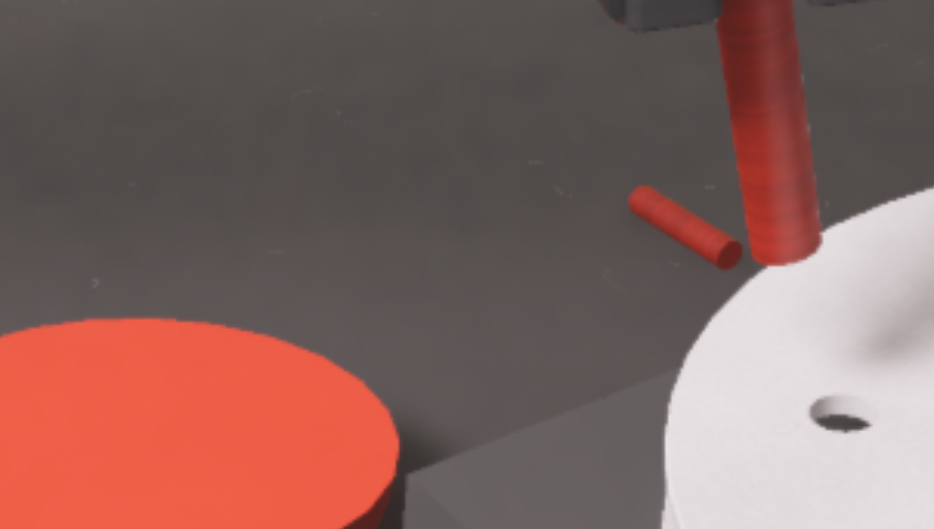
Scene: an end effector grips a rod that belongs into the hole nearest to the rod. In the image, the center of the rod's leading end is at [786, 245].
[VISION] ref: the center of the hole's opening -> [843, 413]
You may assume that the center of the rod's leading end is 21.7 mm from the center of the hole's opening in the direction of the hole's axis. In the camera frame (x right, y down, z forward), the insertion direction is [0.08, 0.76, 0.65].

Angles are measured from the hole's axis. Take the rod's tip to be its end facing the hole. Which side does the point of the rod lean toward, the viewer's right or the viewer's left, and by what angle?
The viewer's right, 10.3°
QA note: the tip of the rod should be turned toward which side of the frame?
Left
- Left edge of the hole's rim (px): [808, 411]
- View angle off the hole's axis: 57.2°
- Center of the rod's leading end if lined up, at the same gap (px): [859, 256]
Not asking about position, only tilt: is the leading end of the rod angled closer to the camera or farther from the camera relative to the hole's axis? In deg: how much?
5.3° farther
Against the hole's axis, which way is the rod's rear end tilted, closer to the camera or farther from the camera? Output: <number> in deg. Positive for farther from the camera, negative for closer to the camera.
-5.3
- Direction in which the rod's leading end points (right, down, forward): [0.27, 0.70, 0.66]
